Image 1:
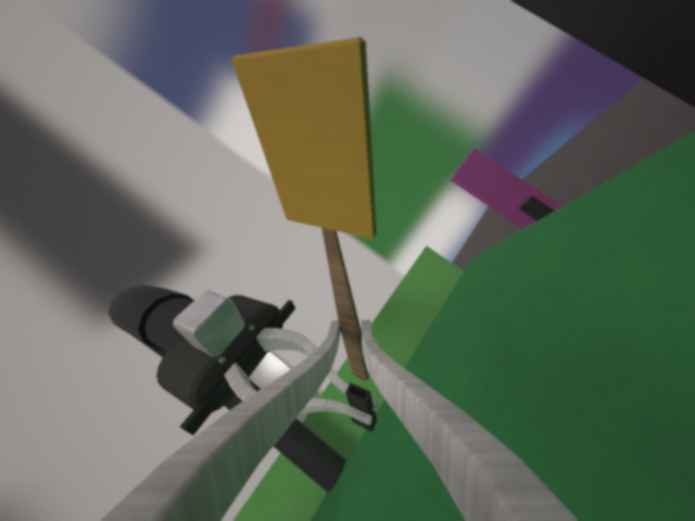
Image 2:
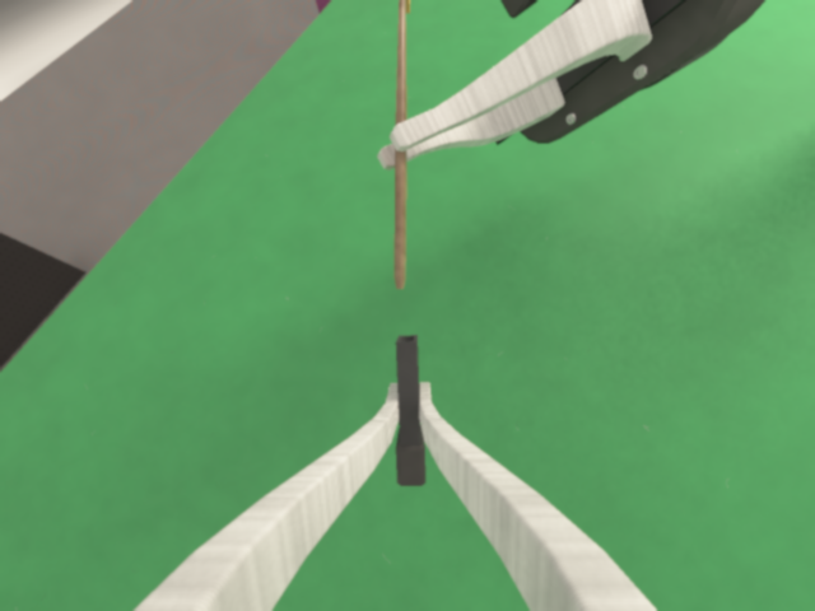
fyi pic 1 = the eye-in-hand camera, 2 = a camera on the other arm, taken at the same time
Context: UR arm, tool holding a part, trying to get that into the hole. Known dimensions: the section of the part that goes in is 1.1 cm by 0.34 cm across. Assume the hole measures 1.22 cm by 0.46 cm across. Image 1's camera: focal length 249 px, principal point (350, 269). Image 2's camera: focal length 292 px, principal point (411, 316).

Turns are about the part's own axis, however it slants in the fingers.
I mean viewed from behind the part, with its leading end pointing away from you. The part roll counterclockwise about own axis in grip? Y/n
No

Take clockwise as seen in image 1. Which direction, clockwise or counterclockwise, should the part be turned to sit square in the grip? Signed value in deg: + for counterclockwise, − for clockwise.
28

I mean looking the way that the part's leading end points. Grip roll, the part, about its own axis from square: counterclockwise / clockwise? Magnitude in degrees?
28 degrees clockwise

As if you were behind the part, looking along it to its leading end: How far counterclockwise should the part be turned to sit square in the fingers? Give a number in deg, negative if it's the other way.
28
